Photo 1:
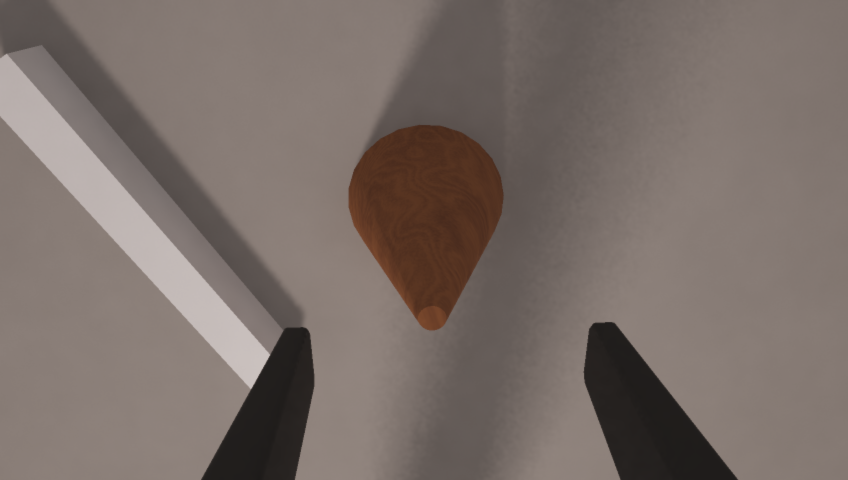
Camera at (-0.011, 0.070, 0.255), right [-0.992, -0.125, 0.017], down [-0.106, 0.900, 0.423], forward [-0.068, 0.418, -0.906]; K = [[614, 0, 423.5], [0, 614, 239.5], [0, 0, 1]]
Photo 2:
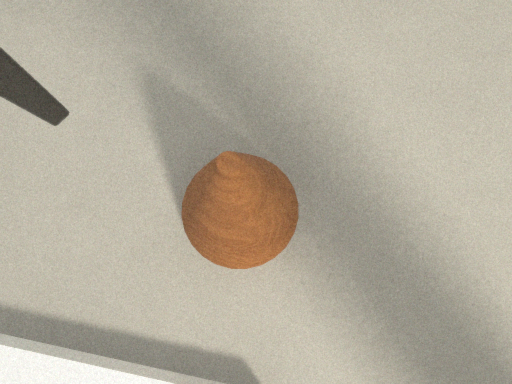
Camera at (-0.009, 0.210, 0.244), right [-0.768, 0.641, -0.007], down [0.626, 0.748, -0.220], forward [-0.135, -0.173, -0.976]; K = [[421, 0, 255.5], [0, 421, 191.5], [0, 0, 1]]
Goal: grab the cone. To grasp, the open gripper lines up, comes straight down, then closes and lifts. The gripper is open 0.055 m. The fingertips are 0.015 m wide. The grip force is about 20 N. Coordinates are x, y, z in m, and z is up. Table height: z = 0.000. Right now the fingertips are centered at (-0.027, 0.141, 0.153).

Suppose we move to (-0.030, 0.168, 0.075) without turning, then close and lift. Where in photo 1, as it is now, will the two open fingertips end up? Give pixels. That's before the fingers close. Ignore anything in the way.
(351, 283) and (516, 280)

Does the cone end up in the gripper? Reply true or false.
true

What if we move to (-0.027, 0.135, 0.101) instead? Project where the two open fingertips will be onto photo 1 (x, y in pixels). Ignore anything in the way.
(341, 224) and (542, 221)

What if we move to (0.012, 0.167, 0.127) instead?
(169, 363) and (387, 359)
